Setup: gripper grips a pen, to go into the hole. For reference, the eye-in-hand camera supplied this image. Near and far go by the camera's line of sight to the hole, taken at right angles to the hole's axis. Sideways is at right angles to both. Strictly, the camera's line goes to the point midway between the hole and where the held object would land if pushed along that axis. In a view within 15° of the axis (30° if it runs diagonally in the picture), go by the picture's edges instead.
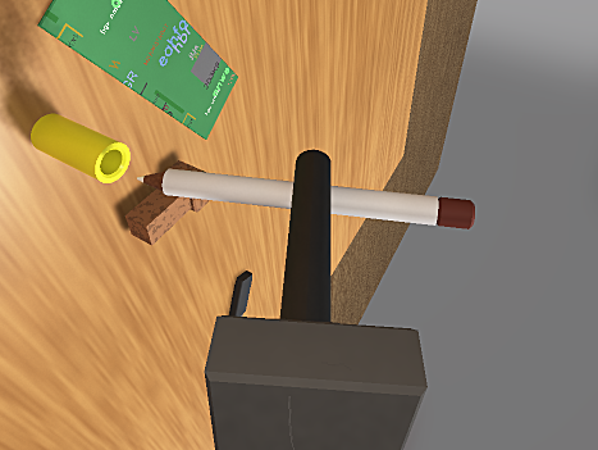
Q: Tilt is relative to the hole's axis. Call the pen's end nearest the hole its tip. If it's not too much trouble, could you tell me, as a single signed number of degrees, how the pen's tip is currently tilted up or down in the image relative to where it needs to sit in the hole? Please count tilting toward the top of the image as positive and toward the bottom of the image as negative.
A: -18°

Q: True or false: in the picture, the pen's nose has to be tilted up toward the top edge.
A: True

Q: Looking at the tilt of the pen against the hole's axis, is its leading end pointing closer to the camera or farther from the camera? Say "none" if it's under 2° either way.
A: closer

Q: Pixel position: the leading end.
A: [137, 178]

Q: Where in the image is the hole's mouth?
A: [113, 163]

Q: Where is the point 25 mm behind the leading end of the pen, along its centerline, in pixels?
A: [208, 186]

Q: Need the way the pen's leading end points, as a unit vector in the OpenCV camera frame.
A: [-0.99, -0.09, 0.14]

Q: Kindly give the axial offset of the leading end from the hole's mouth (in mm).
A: 12

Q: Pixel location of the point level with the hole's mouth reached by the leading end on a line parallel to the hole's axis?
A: [112, 166]

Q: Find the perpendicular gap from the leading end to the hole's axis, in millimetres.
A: 1
